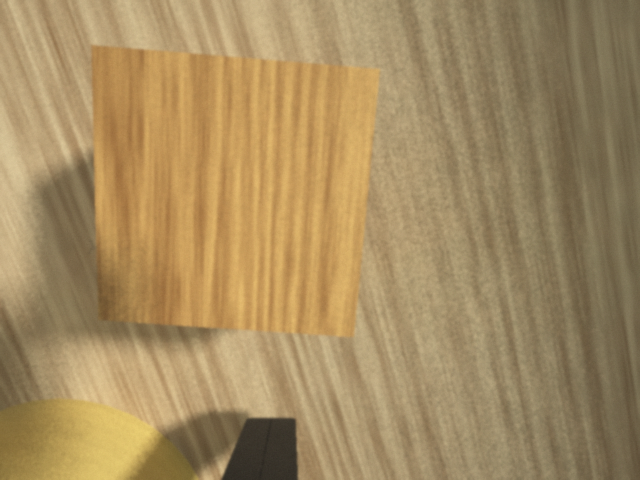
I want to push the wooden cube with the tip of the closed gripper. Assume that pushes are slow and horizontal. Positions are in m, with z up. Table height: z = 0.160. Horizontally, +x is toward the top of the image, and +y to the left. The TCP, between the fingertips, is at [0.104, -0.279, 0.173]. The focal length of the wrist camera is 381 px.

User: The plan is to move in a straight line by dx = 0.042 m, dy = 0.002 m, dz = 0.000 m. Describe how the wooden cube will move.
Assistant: It slides along with almost no turn.

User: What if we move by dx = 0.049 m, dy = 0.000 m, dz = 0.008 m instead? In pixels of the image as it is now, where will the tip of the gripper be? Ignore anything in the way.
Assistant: [262, 230]
